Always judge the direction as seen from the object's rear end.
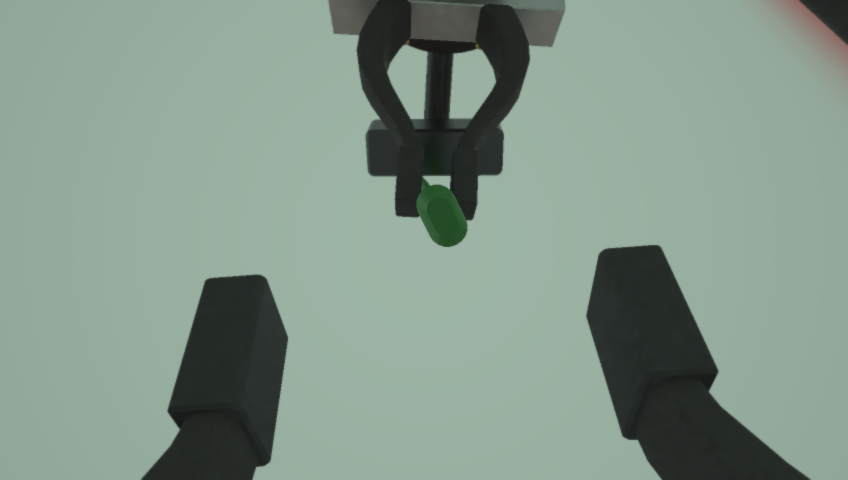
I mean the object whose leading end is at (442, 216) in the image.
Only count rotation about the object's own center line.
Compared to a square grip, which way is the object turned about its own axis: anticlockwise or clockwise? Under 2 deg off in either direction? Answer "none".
Clockwise
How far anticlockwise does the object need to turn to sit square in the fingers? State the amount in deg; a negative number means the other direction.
30
